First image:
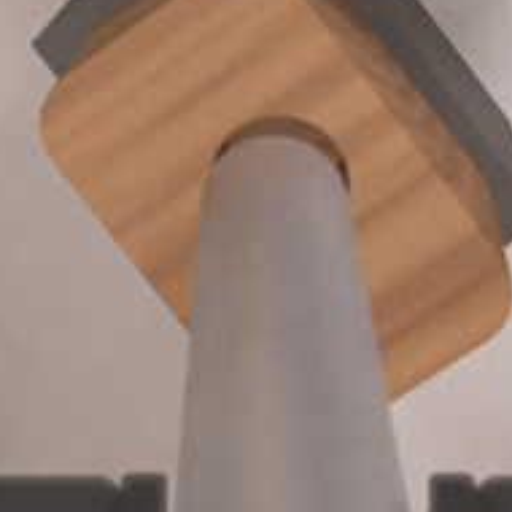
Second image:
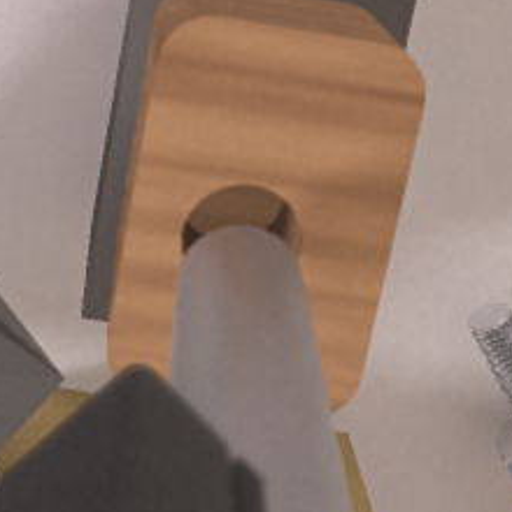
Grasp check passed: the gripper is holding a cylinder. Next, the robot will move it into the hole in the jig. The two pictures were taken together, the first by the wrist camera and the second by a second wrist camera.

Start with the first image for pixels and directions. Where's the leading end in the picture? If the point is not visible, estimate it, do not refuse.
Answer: [273, 202]

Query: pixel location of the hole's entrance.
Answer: [279, 182]

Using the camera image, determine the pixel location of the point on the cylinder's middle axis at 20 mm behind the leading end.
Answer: [278, 295]

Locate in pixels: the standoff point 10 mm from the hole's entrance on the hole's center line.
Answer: [274, 220]

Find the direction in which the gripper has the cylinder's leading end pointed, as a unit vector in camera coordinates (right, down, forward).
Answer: [0.00, -0.18, 0.98]

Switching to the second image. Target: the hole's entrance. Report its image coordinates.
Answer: [241, 241]

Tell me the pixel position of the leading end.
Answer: [239, 282]

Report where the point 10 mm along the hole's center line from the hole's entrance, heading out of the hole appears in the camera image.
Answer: [249, 276]

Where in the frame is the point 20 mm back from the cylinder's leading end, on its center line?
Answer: [244, 361]

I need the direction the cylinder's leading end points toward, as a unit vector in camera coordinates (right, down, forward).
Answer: [0.00, -0.18, 0.98]

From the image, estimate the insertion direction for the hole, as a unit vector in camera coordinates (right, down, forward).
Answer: [-0.06, -0.23, 0.97]

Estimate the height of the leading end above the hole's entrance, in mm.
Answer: 9.1

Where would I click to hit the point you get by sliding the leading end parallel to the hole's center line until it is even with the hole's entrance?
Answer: [233, 250]

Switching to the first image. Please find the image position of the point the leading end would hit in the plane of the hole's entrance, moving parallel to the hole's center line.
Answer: [278, 168]

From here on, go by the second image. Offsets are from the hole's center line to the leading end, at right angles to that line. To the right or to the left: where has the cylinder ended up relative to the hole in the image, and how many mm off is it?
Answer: To the left, 1.2 mm

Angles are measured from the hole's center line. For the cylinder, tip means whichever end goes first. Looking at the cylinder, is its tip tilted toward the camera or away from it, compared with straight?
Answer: away

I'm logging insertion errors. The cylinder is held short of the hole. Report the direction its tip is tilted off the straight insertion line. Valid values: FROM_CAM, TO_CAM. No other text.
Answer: FROM_CAM

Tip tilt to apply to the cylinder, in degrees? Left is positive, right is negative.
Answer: +2.6°
